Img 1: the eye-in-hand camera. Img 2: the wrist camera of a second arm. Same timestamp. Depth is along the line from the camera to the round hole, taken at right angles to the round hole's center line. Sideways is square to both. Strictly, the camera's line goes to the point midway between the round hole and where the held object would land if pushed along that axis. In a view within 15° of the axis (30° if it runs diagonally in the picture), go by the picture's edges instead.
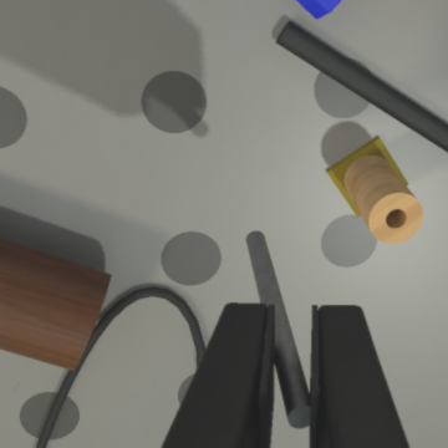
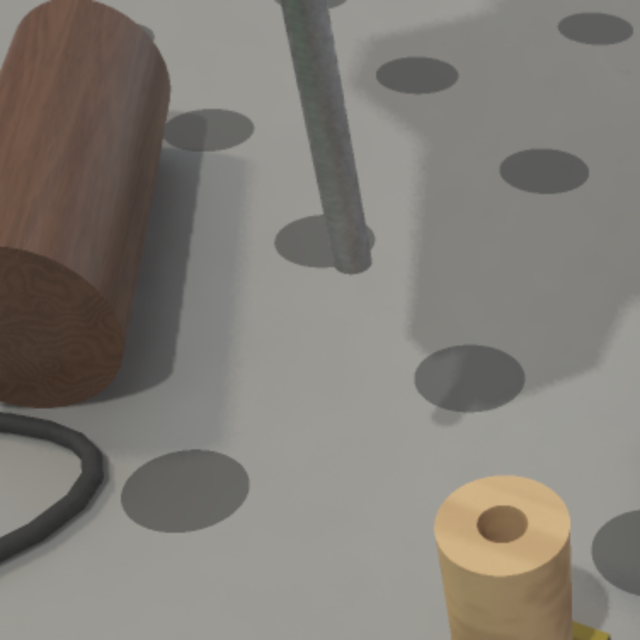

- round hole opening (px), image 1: (396, 218)
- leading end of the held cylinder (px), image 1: (255, 239)
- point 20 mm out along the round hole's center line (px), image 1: (419, 252)
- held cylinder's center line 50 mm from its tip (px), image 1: (286, 357)
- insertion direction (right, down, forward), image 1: [-0.20, -0.36, 0.91]
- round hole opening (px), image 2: (502, 523)
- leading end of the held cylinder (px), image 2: (353, 262)
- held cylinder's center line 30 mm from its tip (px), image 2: (311, 42)
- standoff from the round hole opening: 11 mm
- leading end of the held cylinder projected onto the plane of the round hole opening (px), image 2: (365, 327)
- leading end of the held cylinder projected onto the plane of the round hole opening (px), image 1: (250, 220)

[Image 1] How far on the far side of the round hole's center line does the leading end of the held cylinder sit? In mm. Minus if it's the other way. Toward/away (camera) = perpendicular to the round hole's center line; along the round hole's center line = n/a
-20

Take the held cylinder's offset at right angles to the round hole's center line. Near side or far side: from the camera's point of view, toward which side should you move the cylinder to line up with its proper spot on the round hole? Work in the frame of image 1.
Far side

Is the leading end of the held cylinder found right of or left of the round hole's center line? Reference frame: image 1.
left

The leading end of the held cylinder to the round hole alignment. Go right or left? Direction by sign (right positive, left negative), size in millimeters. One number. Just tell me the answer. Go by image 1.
+38
